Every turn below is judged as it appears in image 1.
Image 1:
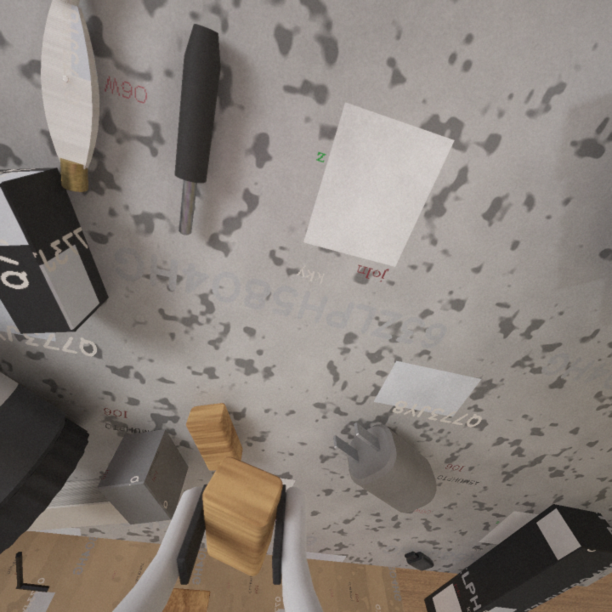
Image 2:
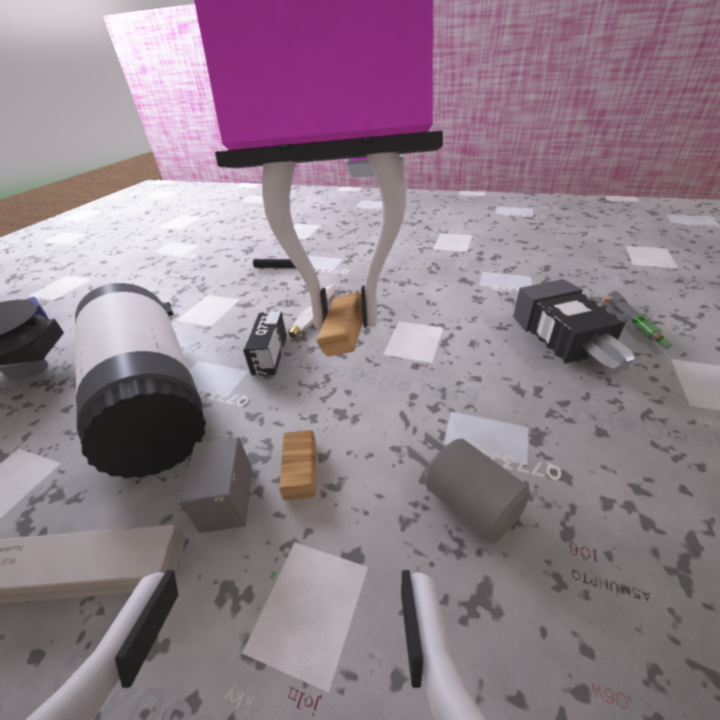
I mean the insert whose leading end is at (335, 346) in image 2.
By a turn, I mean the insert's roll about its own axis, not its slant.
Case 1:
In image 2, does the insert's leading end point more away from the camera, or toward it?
Toward
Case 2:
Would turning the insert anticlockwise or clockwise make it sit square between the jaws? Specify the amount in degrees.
19° anticlockwise
